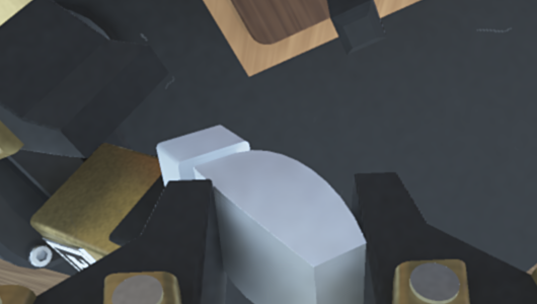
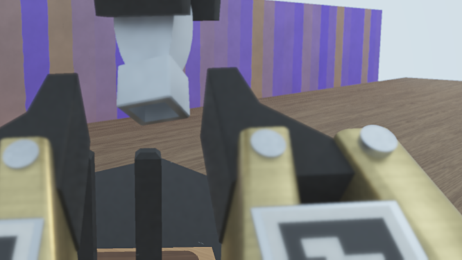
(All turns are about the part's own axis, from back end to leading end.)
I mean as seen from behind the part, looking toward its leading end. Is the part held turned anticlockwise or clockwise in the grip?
Anticlockwise
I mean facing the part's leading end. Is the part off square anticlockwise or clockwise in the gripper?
Clockwise
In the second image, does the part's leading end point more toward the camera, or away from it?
Toward
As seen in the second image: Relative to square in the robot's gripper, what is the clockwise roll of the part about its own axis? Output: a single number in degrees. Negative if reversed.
4.0
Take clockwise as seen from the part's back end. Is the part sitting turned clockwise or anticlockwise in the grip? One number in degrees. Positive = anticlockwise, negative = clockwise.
4.0
